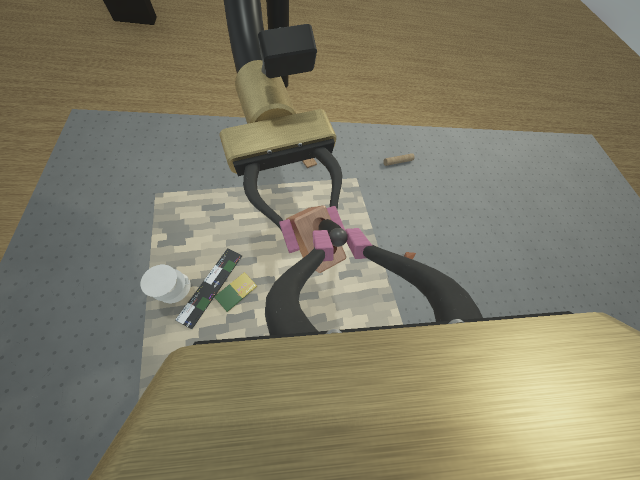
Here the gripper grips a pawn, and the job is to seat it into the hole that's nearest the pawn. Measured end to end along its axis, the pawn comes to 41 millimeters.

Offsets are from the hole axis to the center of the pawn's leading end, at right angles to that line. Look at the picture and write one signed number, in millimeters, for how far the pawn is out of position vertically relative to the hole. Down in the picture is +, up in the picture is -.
+1.4 mm
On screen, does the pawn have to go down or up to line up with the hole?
Up
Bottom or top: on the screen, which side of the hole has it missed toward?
bottom
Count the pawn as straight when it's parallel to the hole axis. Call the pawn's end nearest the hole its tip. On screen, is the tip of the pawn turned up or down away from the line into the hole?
up
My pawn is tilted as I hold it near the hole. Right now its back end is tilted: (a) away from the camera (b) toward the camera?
b
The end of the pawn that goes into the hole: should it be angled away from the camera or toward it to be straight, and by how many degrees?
Toward the camera, 6°
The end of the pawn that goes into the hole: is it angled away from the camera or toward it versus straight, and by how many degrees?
Away from the camera, 6°
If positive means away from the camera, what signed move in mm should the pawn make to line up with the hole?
+1.9 mm
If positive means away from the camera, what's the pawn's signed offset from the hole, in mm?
-1.9 mm
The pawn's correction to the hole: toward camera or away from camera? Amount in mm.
Away from camera, 1.9 mm.
